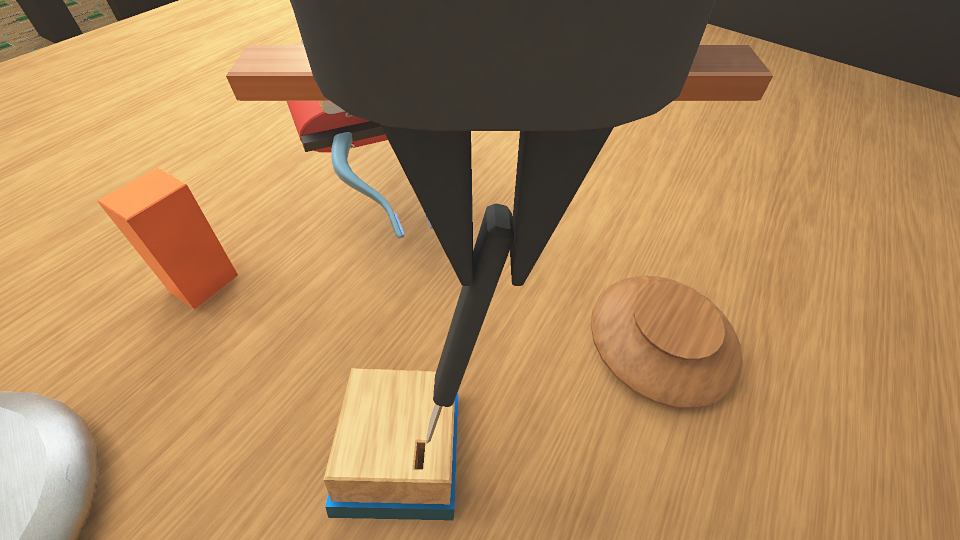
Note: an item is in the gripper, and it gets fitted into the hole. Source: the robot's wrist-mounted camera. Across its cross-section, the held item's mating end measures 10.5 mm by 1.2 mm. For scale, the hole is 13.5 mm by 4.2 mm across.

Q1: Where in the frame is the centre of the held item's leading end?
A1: (426, 439)
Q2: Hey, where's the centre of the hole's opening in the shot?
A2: (420, 454)
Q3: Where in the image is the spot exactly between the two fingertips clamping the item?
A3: (491, 267)
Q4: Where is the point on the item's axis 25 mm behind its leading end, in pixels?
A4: (437, 407)
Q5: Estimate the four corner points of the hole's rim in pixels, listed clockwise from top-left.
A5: (417, 441), (425, 441), (423, 468), (414, 468)
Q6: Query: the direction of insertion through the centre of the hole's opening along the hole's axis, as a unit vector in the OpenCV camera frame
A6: [-0.07, 0.74, 0.67]
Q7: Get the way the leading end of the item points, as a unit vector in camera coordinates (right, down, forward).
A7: [-0.25, 0.77, 0.59]
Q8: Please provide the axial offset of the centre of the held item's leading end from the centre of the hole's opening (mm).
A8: 20
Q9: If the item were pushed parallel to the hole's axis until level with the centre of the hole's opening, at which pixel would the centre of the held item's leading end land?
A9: (427, 460)
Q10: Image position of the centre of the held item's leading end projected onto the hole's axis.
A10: (419, 434)
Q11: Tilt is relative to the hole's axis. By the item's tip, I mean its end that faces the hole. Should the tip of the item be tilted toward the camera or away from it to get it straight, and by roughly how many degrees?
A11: Away from the camera, 3°
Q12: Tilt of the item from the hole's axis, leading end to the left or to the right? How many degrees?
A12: 11° left
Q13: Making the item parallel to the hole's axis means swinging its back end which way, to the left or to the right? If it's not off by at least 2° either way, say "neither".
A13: Left
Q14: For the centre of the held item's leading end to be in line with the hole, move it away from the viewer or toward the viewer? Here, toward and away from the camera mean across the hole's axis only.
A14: Away
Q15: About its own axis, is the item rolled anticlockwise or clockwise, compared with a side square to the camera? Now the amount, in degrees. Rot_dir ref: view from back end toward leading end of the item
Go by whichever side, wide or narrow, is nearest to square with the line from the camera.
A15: 12° anticlockwise
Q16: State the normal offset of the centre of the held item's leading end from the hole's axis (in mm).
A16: 5
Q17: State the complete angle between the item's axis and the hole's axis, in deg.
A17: 11
